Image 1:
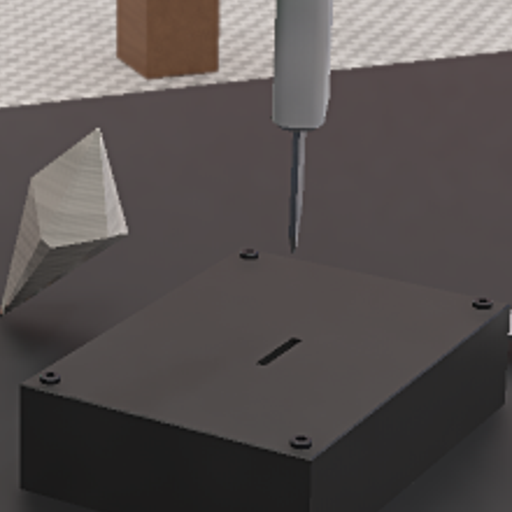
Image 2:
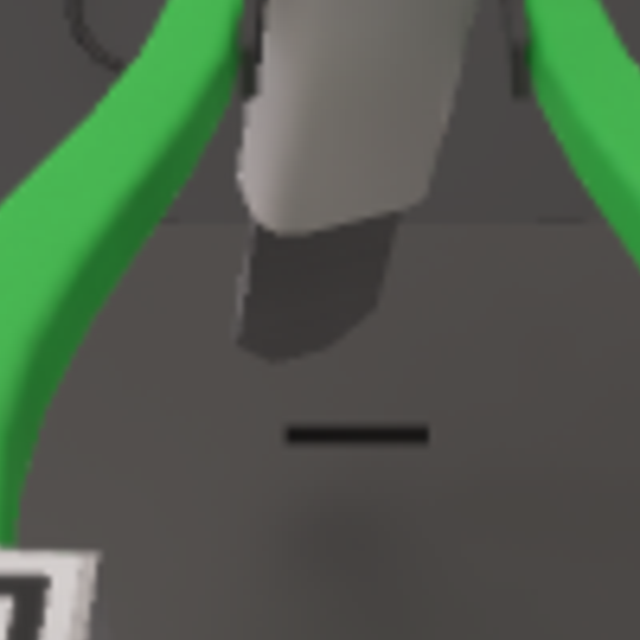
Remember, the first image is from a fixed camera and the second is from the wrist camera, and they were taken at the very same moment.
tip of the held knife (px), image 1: (294, 245)
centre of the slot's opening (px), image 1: (279, 351)
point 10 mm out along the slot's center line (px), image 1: (280, 314)
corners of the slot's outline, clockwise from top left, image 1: (255, 363), (292, 337), (302, 339), (265, 365)
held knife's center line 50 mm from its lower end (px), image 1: (302, 65)
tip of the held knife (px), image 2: (298, 354)
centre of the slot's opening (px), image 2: (356, 436)
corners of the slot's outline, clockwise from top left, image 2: (285, 426), (427, 426), (427, 445), (284, 444)
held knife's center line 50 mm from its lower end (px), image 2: (347, 115)
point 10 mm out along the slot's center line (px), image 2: (354, 406)
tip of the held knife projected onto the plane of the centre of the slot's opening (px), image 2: (306, 436)
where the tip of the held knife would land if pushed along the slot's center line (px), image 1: (291, 342)
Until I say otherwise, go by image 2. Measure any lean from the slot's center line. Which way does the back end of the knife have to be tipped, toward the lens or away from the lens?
Toward the lens
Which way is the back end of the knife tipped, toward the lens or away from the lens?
Away from the lens
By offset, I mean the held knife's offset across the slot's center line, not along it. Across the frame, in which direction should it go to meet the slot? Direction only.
right
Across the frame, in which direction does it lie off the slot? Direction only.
left
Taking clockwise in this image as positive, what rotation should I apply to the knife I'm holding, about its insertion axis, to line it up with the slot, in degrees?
+22.3°
